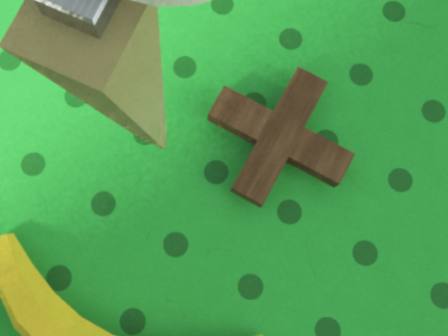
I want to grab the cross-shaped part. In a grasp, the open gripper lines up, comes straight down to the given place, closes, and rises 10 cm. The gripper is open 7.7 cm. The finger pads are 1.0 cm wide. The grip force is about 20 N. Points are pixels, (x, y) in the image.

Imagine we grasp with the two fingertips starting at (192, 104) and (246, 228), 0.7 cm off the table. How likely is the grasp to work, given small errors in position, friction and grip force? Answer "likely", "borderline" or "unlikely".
unlikely
